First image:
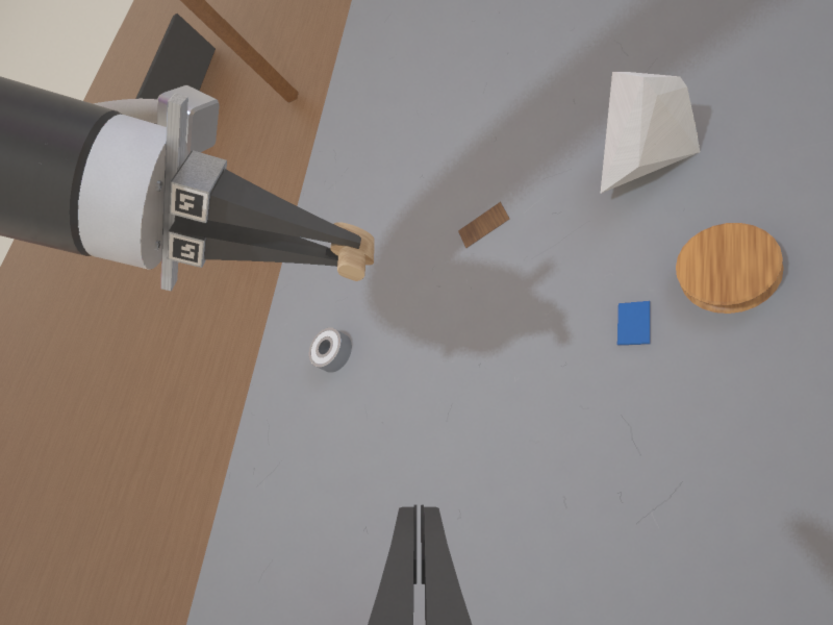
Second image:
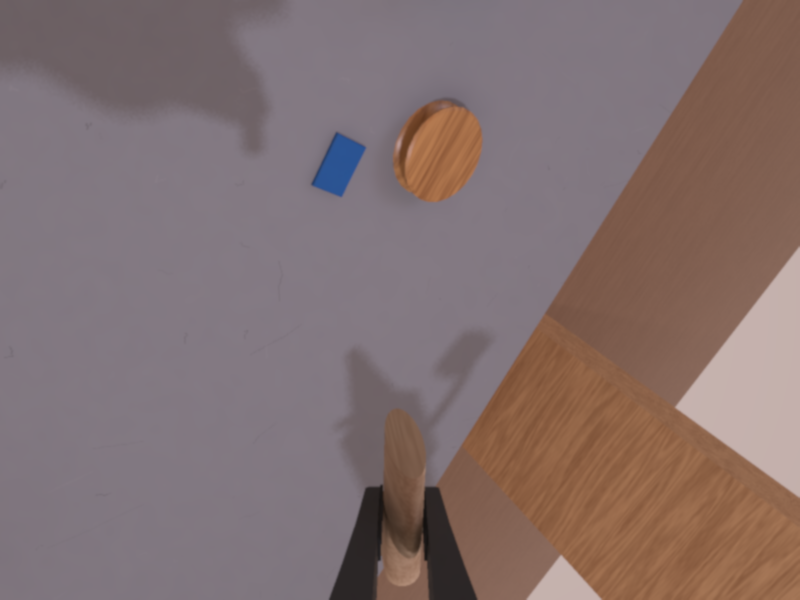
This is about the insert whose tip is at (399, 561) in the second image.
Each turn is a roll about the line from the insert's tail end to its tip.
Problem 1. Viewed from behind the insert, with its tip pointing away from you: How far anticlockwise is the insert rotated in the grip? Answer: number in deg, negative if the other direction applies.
8.8

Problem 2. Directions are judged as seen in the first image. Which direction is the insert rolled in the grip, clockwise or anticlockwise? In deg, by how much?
Clockwise, 8.8°

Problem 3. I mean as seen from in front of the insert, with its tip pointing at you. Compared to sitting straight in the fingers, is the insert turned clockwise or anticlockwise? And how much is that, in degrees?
Clockwise, 8.8°

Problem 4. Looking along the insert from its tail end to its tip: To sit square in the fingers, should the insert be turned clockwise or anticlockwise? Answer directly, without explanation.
Clockwise
